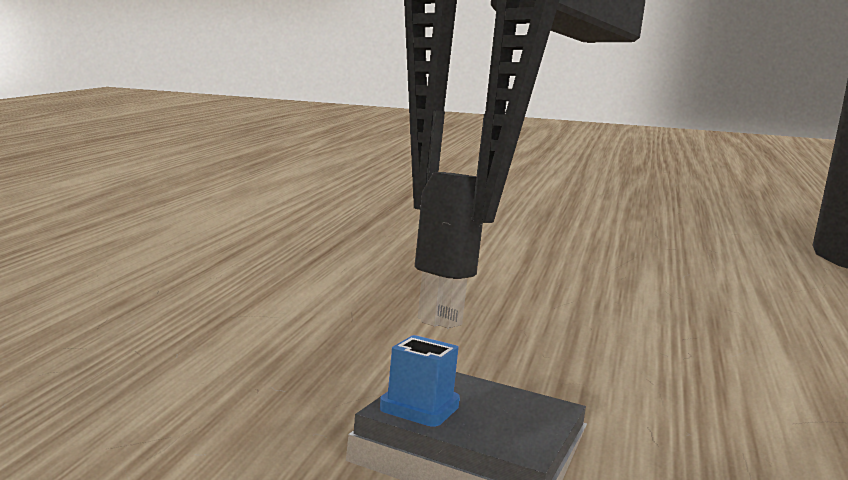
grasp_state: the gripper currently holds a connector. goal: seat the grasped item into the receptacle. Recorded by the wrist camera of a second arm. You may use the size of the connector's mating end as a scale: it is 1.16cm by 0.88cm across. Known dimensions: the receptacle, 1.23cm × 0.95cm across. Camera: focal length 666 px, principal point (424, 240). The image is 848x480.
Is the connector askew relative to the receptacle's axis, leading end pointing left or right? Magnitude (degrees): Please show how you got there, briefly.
Leading end at (439, 321)
30 mm back along its center line: (450, 220)
If it were straight, that would be at (449, 221)
The difference has a component of 0.9 px right
At about 3.51 px/mm, that's 0.9 / 3.51 = 0.3 mm
Its tail end leans asin(0.3 / 30) = 1° that way, so its leading end points left
Answer: 1° left
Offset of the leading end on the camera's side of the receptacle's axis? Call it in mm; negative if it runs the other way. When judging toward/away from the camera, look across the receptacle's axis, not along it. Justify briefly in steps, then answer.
Leading end at (439, 321), receptacle at (425, 347)
Gap along the axis ≈ 9.6 mm
Pushed straight in, it lands at (436, 353)
Its miss has a component of 4.9 px towards the camera
Scale that way ≈ 1.15 px/mm
Offset = 4.9 / 1.15 = 4.3 mm
Answer: +4.3
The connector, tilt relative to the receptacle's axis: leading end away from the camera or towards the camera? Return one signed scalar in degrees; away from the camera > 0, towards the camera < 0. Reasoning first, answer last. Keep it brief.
Leading end at (439, 321)
30 mm back along its center line: (450, 220)
If it were straight, that would be at (449, 221)
The difference has a component of 0.4 px away from the camera
At about 0.53 px/mm, that's 0.4 / 0.53 = 0.8 mm
Its tail end leans asin(0.8 / 30) = 2° that way, so its leading end points towards the camera
Answer: -2
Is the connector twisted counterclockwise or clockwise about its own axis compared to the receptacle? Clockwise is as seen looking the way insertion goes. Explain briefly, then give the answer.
Across its leading end, its midline runs from (424, 316) to (454, 327)
Matched to the receptacle, that would run from (421, 317) to (457, 326)
So it's rolled about 16° clockwise
Answer: clockwise
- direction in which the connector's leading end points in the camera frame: [-0.10, 0.98, 0.15]
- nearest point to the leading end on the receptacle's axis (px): (428, 316)
